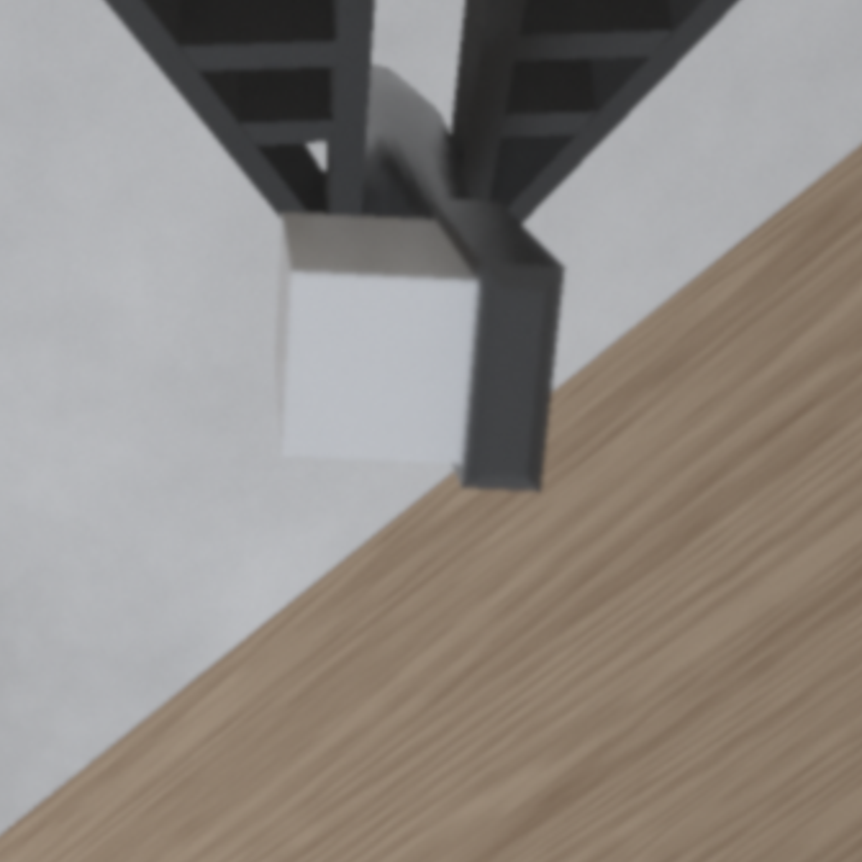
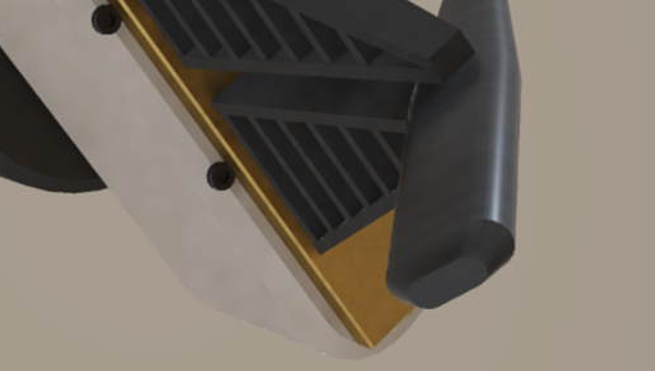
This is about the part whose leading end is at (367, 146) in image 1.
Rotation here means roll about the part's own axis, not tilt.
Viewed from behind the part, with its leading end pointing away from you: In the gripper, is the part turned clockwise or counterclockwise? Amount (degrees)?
5° clockwise
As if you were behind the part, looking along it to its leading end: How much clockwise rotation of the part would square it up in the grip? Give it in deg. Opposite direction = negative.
-5
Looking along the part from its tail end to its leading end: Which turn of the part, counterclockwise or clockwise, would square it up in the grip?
Counterclockwise
